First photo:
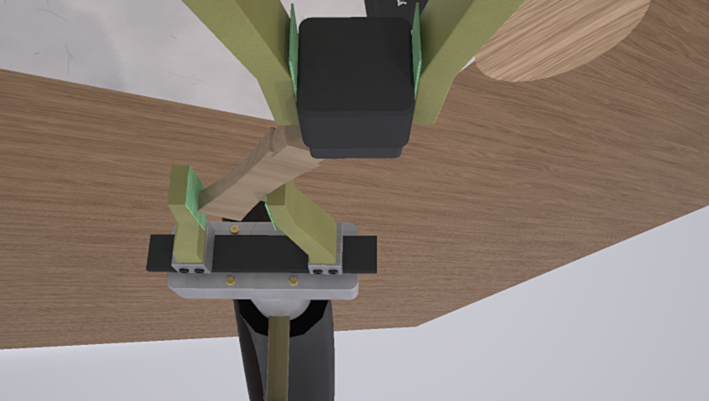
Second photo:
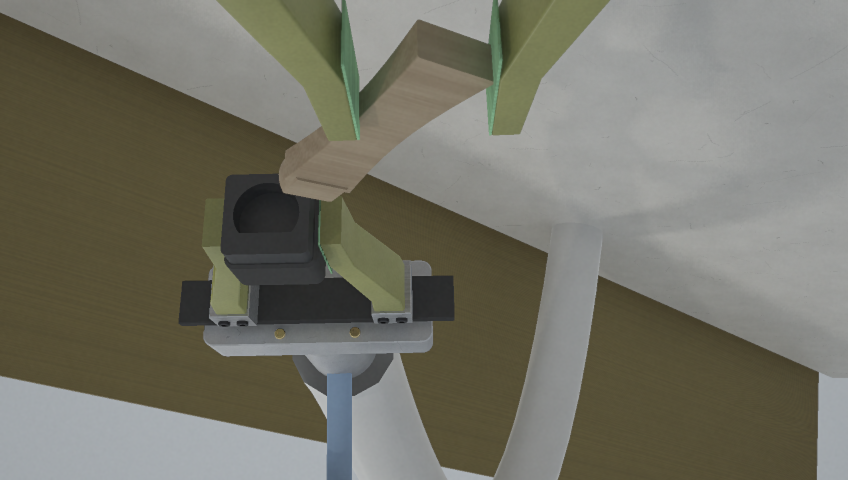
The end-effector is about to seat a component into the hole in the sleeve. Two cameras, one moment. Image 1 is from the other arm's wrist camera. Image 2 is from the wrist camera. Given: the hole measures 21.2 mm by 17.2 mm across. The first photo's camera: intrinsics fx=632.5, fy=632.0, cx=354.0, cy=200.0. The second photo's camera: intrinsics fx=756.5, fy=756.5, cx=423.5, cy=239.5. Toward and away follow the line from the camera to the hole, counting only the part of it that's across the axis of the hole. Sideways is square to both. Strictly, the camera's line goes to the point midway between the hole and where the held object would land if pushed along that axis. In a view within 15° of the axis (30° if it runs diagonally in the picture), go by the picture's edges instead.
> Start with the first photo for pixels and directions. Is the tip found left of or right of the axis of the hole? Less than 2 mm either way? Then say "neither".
Left

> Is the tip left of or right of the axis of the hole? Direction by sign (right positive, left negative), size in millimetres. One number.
-15.7

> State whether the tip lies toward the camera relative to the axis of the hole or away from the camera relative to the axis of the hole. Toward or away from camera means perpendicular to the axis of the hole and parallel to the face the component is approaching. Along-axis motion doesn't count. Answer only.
Away

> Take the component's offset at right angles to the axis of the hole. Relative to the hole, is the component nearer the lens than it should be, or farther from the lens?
Farther

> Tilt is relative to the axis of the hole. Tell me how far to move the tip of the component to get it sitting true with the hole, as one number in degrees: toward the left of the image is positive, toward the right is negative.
33°

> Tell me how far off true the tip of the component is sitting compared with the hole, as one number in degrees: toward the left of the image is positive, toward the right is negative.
-33°

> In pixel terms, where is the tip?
(308, 137)

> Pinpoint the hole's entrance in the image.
(355, 117)

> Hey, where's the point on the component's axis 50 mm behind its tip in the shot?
(247, 185)

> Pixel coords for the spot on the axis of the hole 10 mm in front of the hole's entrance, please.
(355, 132)

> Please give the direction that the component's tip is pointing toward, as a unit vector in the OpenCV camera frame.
[0.54, -0.30, -0.78]

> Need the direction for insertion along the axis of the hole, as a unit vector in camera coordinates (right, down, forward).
[-0.01, -0.35, -0.94]

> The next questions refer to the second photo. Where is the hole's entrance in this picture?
(266, 213)

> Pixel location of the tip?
(307, 181)

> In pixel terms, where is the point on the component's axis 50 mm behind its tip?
(390, 109)

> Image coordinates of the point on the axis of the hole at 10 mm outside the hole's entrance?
(259, 201)

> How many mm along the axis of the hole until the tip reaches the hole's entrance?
18.2 mm

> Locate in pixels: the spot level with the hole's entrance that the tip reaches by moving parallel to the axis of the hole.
(316, 205)

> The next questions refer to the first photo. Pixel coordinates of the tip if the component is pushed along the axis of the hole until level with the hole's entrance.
(303, 110)
